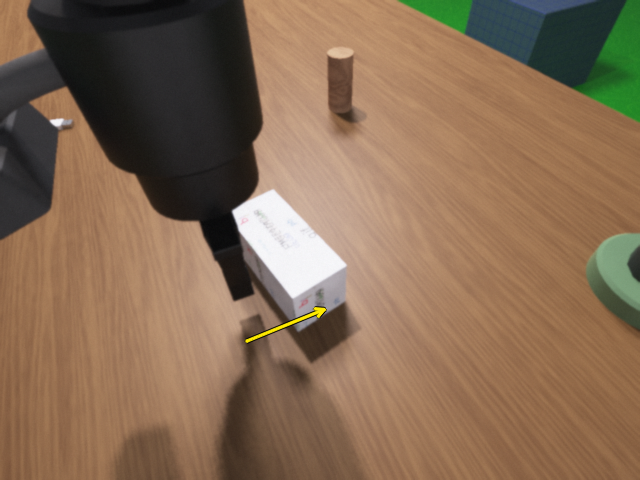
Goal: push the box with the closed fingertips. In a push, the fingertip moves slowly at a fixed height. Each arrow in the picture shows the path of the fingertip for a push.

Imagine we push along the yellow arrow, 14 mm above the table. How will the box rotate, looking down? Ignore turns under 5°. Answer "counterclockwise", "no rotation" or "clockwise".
counterclockwise

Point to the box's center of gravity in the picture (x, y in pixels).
(284, 256)
